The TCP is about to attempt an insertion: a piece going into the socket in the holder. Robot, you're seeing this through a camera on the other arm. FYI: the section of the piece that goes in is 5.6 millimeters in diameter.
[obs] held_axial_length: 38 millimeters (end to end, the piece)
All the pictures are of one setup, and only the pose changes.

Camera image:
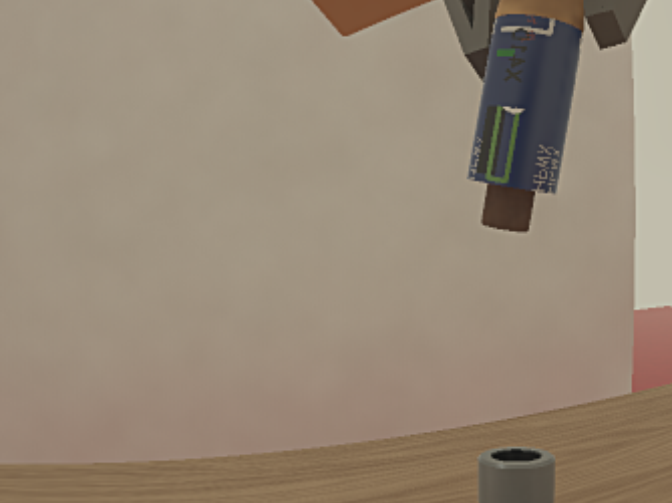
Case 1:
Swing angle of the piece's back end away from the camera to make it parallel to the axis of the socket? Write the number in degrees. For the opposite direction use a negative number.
13
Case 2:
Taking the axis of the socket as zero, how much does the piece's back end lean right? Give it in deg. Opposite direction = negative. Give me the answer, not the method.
10

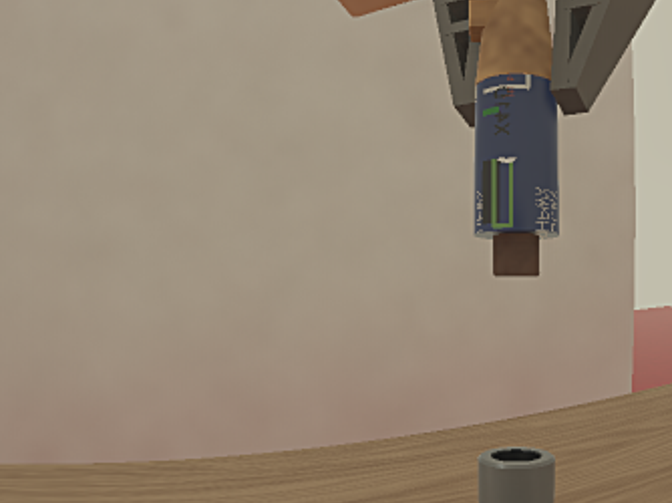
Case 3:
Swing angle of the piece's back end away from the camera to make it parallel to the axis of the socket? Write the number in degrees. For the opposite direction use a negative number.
0
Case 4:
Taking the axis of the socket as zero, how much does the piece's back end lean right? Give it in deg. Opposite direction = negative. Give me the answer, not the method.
0

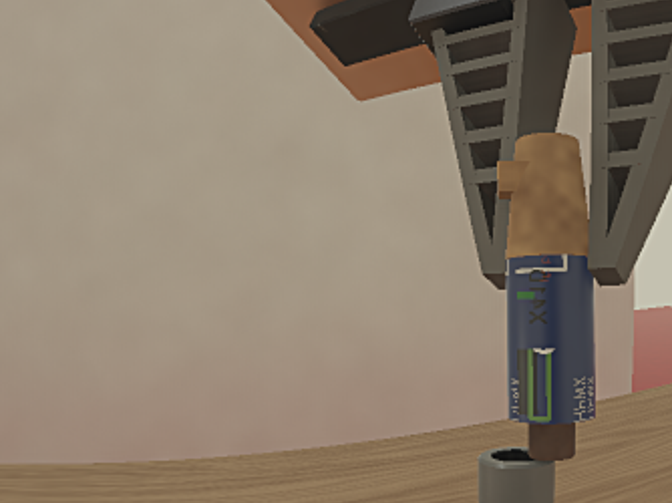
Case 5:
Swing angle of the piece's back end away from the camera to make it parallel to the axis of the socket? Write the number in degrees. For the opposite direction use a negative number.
-2
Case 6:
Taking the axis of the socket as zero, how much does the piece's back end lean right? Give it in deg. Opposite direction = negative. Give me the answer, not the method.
-1

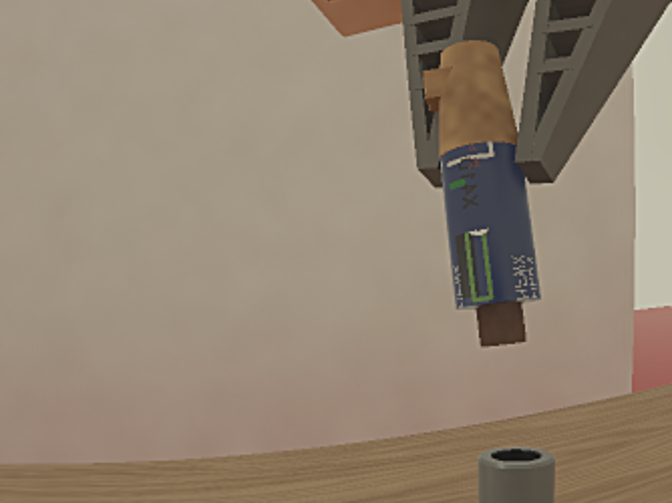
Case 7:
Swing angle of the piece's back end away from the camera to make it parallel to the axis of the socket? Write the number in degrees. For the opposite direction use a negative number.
-3
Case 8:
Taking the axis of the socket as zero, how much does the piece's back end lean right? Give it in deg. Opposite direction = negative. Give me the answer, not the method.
-7

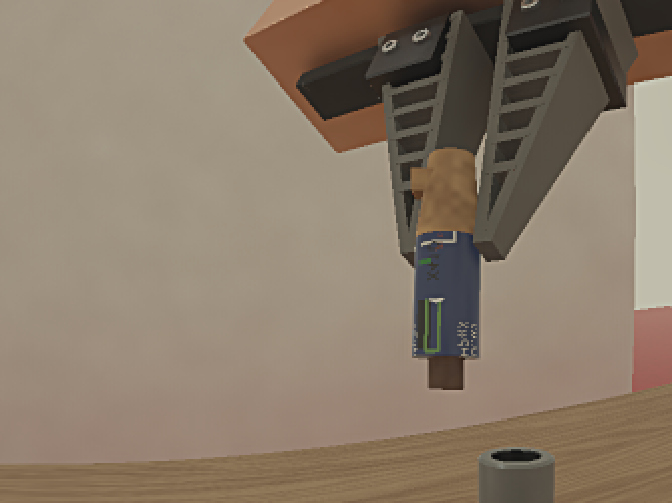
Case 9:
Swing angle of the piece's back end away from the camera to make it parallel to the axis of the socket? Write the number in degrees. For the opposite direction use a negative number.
-10

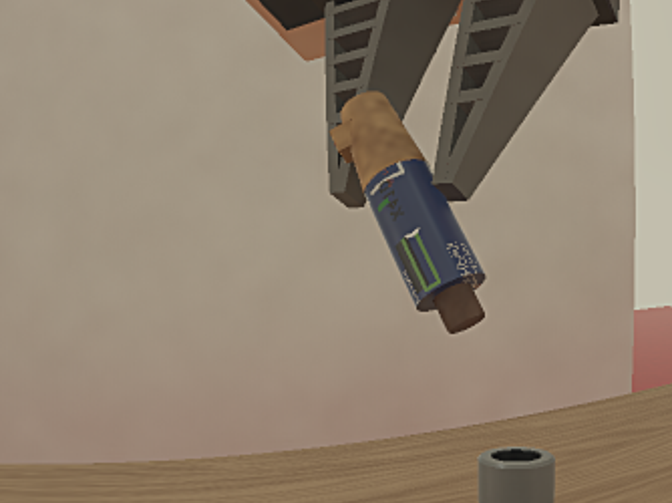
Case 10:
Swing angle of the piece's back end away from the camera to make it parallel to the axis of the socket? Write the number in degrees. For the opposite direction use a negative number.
-15
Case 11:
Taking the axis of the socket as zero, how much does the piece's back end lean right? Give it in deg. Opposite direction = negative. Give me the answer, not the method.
-27

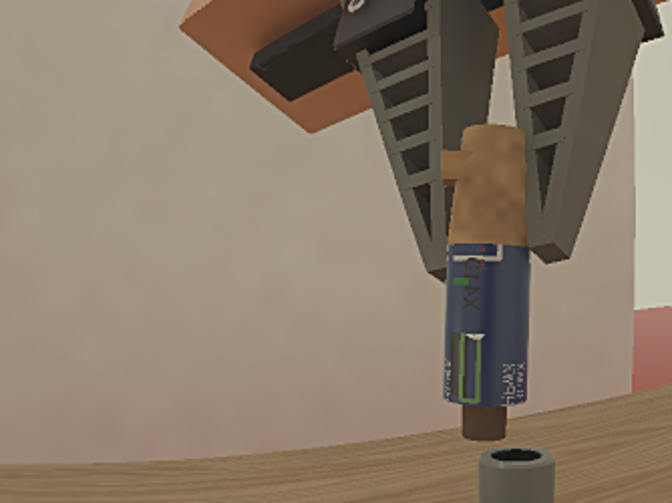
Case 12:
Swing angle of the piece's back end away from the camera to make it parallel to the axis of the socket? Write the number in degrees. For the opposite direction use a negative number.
1
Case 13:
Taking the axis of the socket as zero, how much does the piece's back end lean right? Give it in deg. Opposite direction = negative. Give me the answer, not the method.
2

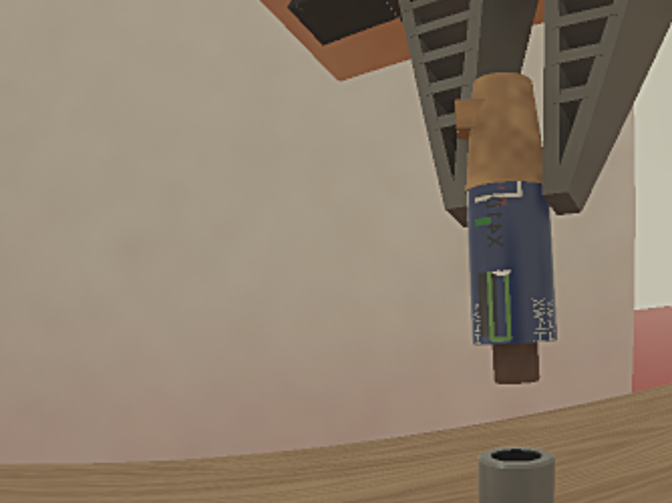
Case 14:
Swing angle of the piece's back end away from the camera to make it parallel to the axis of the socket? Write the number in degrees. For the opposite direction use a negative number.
-2
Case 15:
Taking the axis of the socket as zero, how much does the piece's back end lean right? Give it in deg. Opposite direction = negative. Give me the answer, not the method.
-3
